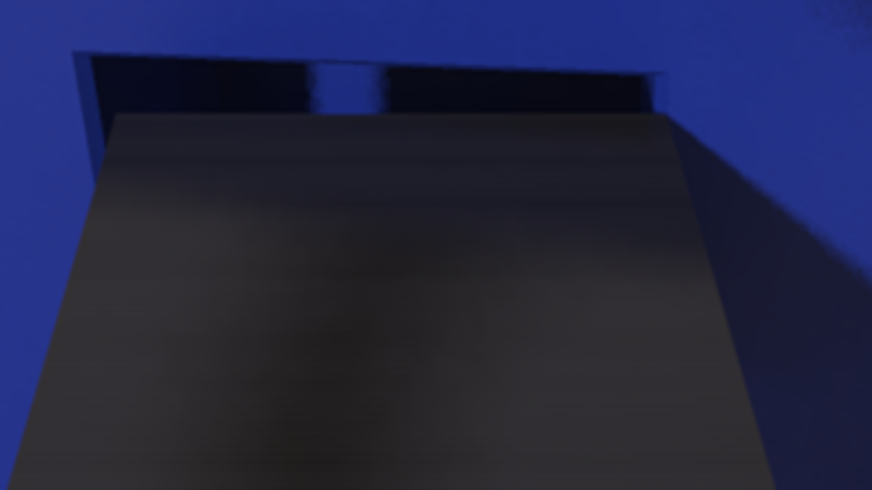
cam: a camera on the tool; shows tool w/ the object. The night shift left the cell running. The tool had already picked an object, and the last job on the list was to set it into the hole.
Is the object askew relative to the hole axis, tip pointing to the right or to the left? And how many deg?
8° left

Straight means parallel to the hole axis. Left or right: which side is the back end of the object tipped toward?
Right

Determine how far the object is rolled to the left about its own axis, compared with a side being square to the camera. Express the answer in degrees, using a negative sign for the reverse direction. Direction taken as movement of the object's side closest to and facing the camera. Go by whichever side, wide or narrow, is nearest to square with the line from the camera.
0

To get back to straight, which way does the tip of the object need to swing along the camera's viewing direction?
Toward the camera

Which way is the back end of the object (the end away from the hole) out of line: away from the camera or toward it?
Toward it

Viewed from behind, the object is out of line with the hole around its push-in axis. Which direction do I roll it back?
Counterclockwise

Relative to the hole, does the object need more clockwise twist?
No.
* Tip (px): [391, 263]
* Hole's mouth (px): [373, 235]
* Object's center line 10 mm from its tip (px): [391, 357]
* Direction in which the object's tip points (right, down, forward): [0.00, -0.44, 0.90]
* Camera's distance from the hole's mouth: 11.9 cm
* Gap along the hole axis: 3 mm
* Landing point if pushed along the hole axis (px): [396, 238]
